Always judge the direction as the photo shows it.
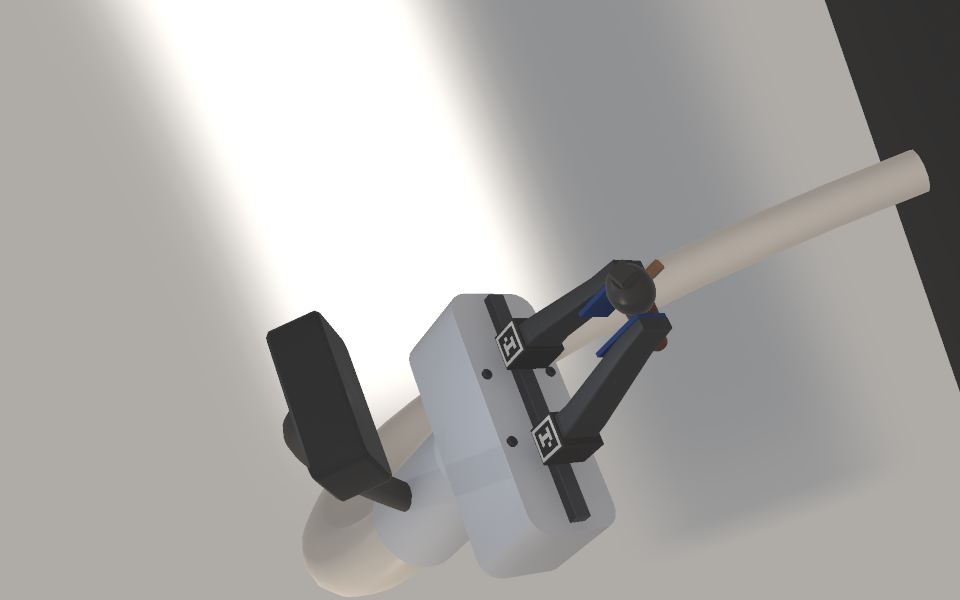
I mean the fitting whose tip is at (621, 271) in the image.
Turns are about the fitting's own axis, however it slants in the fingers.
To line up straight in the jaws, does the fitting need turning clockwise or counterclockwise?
Clockwise
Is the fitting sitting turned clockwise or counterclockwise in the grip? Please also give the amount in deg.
Counterclockwise, 22°
